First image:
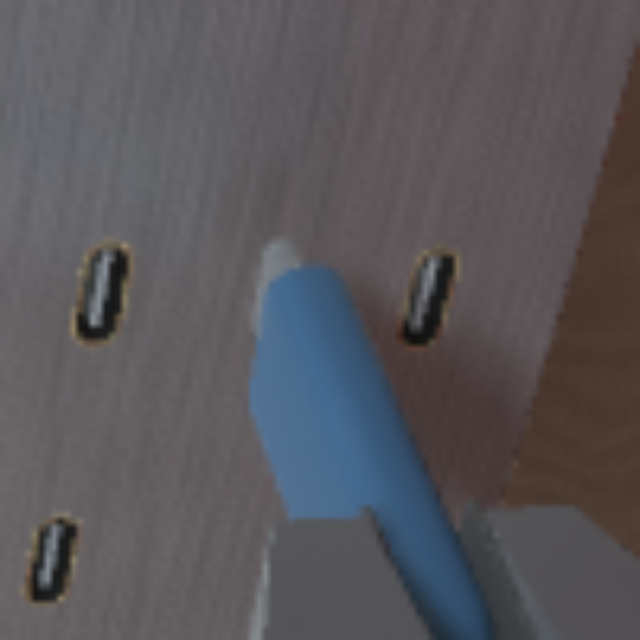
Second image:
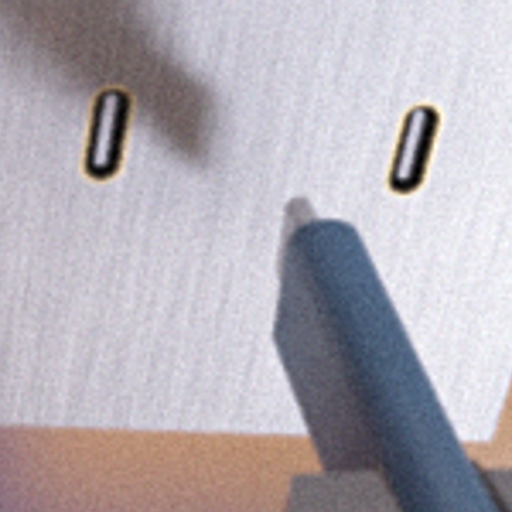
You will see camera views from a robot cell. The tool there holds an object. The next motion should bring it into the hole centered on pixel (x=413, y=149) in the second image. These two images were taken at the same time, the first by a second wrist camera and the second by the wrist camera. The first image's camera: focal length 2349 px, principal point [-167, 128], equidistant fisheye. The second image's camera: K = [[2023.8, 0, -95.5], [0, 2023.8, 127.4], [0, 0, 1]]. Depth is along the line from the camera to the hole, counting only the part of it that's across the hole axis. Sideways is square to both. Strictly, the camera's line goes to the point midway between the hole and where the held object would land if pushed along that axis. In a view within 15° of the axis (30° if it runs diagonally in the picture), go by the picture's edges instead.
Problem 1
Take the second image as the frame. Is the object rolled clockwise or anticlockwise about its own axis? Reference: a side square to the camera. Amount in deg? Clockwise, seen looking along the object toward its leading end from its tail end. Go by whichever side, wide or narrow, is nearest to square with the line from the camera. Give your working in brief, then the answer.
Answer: Across its leading end, its midline runs from [278, 236] to [307, 236]
Square to the camera, that would run from [278, 242] to [307, 230]
So it's rolled about 26° clockwise
So: 26 deg clockwise
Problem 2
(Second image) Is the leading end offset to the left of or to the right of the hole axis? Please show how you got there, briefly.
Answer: Leading end at [293, 236], hole at [413, 149]
Gap along the axis ≈ 6.1 mm
Pushed straight in, it lands at [276, 195]
Its miss has a component of 143.3 px to the left
Scale that way ≈ 11.93 px/mm
Offset = 143.3 / 11.93 = 12.0 mm
So: Left
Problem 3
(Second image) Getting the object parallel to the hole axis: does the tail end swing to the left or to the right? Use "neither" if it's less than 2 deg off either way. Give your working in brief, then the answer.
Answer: Leading end at [293, 236]
30 mm back along its center line: [396, 474]
If it were straight, that would be at [388, 478]
The difference has a component of 8.9 px to the right
At about 14.34 px/mm, that's 8.9 / 14.34 = 0.6 mm
Its tail end leans asin(0.6 / 30) = 1° that way, so its leading end points to the left
So: neither
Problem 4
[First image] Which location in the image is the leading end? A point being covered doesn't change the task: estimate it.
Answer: [272, 284]
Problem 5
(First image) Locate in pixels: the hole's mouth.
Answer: [102, 294]
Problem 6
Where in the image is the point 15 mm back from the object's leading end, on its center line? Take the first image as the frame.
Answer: [323, 409]
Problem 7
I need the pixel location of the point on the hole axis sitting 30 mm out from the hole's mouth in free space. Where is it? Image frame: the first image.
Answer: [188, 551]
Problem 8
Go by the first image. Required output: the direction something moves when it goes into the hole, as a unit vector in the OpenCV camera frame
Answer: [-0.10, -0.50, 0.86]
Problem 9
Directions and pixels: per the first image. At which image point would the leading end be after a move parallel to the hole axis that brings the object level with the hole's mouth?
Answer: [252, 239]
